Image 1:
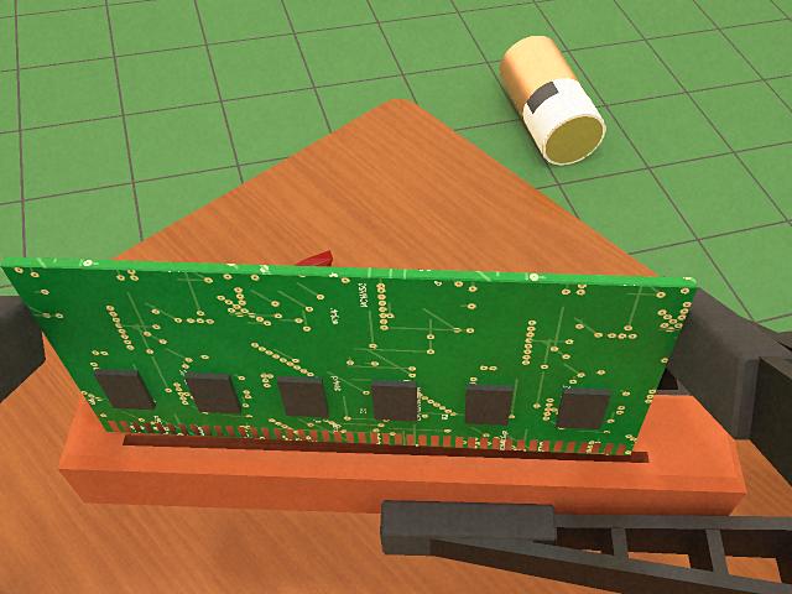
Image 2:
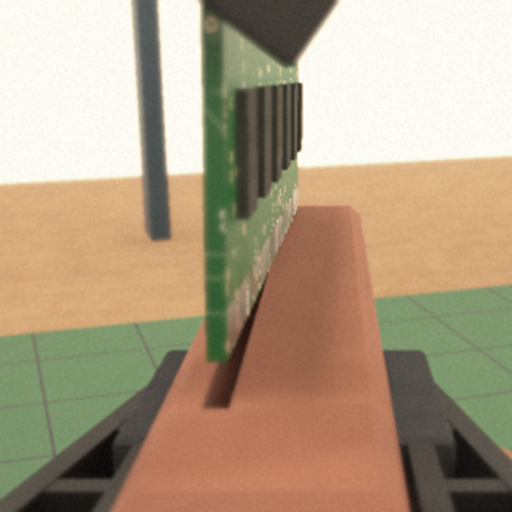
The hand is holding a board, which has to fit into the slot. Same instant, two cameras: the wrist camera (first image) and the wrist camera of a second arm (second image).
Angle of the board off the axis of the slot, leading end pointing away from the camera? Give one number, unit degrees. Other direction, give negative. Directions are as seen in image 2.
-1

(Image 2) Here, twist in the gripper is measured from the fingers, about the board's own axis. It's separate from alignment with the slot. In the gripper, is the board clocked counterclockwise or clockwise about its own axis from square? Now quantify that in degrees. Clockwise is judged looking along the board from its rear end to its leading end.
clockwise, 6°

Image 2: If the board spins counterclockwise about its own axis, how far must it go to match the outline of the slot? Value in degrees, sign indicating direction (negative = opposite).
+2

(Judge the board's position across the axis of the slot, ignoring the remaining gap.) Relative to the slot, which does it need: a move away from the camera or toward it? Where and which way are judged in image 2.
toward

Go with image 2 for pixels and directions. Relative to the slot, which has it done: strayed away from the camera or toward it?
away

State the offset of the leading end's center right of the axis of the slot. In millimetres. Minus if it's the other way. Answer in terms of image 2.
+1.2

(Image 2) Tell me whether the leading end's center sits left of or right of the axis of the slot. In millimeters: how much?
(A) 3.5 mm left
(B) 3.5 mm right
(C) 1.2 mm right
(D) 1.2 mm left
C

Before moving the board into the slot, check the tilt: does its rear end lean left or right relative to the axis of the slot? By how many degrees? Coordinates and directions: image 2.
right, 1°

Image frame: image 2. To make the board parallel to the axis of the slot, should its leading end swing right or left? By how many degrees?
right, 1°
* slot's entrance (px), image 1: (383, 448)
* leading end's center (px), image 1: (362, 439)
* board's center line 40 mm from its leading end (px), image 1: (341, 289)
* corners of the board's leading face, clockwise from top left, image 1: (121, 424), (615, 446), (616, 455), (118, 432)
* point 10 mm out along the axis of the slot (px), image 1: (381, 419)
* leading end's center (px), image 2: (268, 258)
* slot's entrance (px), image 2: (259, 275)
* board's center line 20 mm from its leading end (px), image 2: (268, 84)
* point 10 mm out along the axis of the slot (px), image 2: (257, 188)
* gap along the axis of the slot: 1.2 mm
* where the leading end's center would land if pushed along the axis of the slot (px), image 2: (268, 268)
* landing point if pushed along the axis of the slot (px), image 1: (362, 443)

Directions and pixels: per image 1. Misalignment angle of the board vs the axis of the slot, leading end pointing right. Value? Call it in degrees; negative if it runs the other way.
+1

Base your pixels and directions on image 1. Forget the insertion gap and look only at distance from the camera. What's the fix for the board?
Move it toward the camera.

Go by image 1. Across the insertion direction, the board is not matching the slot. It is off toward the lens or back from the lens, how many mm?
Back from the lens, 1.3 mm.
